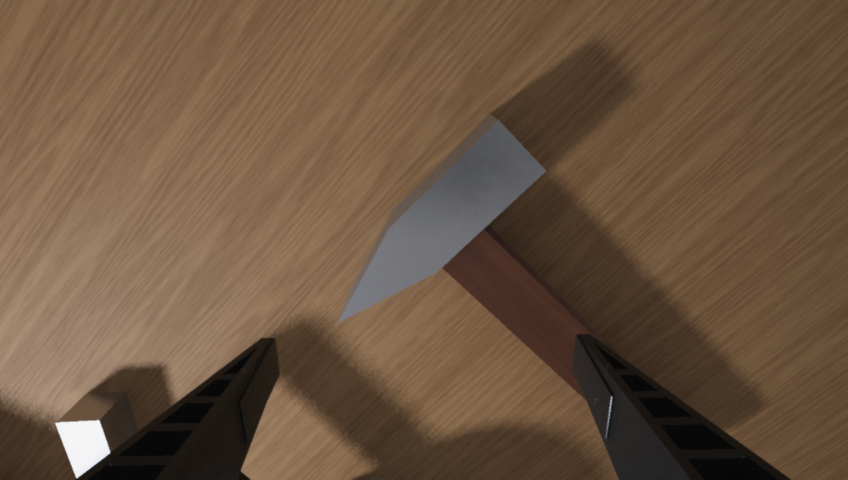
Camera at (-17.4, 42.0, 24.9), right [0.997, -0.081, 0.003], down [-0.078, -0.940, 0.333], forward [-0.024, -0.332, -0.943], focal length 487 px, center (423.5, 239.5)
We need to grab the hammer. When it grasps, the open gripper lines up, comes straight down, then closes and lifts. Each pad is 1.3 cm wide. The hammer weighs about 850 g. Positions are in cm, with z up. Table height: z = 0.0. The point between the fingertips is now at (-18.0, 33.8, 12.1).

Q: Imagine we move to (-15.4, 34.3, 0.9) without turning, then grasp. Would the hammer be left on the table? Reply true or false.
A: true

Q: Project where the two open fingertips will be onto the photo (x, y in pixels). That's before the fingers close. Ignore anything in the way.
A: (387, 223) and (561, 221)
